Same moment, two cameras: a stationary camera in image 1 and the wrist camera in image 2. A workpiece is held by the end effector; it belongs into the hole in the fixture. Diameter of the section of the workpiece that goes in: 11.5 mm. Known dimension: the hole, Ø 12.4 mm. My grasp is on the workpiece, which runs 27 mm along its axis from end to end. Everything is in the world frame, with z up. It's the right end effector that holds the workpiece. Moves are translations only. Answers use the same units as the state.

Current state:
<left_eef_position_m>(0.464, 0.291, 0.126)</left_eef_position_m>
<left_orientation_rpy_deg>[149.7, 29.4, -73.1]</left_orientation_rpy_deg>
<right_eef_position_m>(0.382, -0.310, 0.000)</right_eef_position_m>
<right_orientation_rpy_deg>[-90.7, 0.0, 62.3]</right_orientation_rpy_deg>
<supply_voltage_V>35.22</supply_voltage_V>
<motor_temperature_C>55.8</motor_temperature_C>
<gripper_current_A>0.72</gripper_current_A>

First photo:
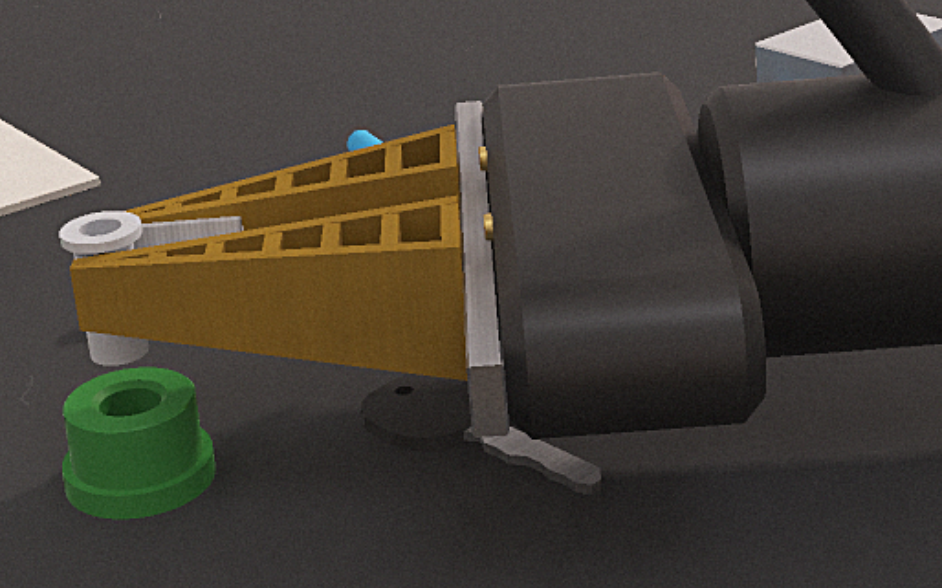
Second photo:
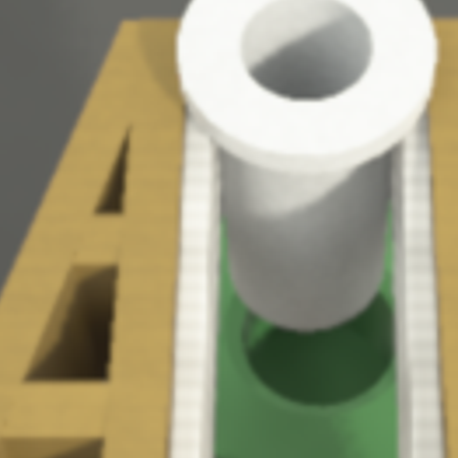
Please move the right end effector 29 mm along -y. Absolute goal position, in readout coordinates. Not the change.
(0.382, -0.339, 0.000)
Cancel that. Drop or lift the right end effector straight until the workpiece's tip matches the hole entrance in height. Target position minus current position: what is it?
(0.000, 0.000, -0.011)
